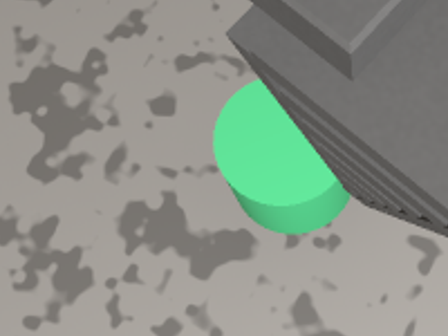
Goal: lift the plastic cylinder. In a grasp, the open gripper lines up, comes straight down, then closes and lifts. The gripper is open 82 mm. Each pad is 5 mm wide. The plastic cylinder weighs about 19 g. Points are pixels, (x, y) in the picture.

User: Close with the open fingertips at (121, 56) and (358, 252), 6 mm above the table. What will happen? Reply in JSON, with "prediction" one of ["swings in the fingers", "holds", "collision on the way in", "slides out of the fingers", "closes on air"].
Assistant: {"prediction": "holds"}
